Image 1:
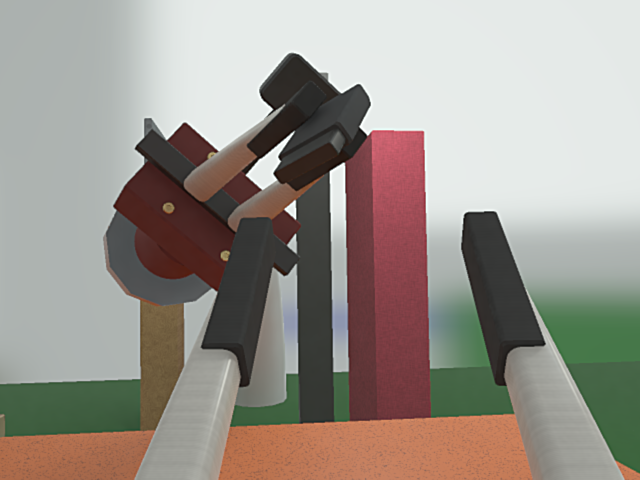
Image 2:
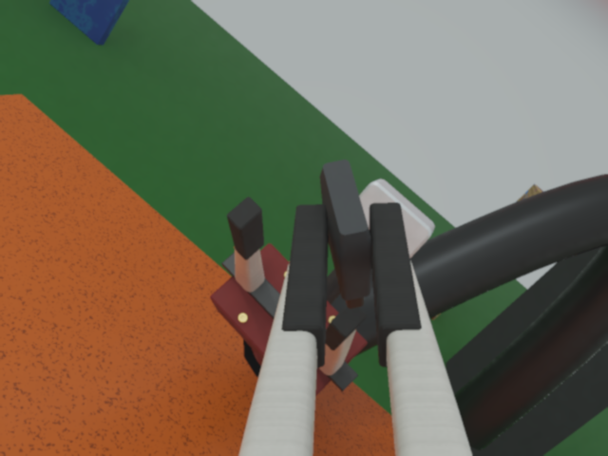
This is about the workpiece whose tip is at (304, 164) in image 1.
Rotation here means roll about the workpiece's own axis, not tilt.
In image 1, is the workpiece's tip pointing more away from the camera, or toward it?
toward
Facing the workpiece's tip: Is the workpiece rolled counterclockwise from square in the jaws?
no
